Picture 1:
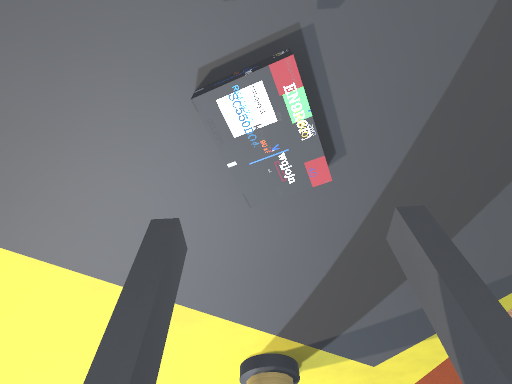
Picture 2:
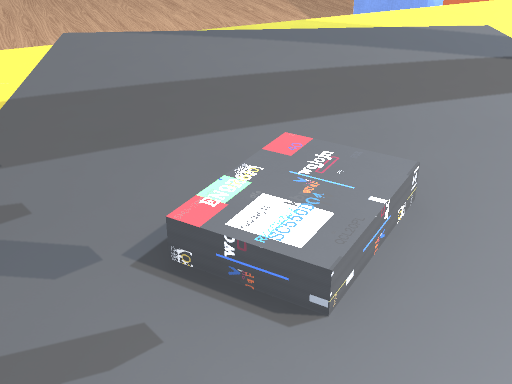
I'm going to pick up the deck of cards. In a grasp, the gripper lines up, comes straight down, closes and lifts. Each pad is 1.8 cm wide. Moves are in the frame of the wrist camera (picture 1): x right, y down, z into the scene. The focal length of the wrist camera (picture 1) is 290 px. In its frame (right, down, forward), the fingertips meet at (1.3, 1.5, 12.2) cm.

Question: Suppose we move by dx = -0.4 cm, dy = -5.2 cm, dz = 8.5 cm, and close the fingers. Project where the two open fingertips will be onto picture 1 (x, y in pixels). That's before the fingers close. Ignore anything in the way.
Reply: (207, 143) and (328, 136)

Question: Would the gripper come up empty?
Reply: No.
